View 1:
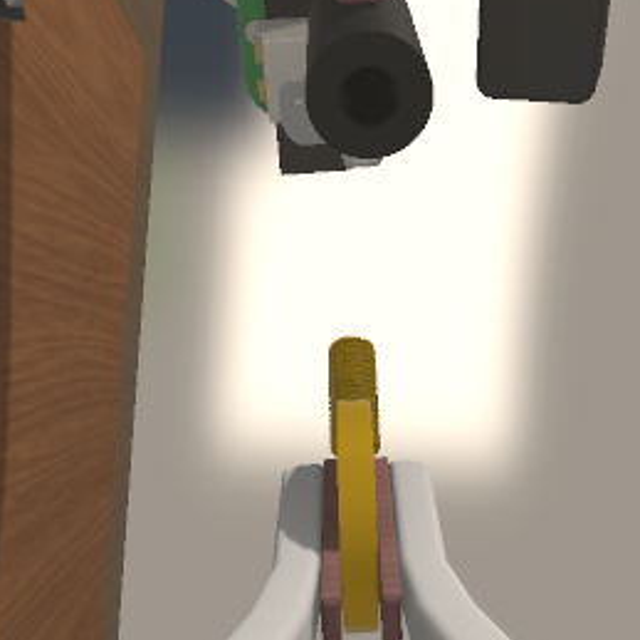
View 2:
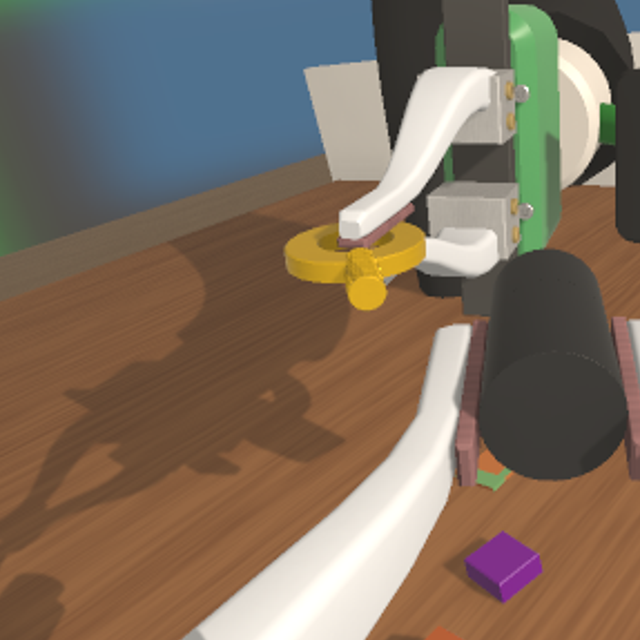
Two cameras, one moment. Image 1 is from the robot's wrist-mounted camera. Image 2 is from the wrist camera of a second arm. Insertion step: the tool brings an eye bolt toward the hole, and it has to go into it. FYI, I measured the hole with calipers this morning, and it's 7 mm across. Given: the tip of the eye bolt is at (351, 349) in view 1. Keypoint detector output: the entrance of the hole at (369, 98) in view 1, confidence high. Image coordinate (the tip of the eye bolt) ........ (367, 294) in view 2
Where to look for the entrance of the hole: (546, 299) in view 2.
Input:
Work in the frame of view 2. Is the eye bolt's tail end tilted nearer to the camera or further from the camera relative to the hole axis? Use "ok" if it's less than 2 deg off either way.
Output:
Further

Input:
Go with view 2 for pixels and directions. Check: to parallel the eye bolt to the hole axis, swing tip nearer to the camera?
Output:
No

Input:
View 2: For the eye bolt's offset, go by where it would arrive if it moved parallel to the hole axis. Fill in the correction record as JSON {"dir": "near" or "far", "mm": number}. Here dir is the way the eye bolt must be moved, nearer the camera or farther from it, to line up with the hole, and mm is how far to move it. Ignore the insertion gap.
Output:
{"dir": "near", "mm": 11}

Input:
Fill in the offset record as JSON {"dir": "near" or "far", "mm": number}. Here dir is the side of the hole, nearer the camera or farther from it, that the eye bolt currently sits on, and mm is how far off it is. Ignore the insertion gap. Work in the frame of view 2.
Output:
{"dir": "far", "mm": 11}
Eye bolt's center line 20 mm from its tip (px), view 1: (356, 490)
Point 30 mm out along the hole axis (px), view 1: (386, 215)
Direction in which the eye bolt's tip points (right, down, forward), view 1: [-0.06, -0.80, 0.60]
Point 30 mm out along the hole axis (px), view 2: (541, 232)
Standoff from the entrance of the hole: 12 mm
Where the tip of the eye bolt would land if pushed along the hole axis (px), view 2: (349, 329)
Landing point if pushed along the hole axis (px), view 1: (348, 295)
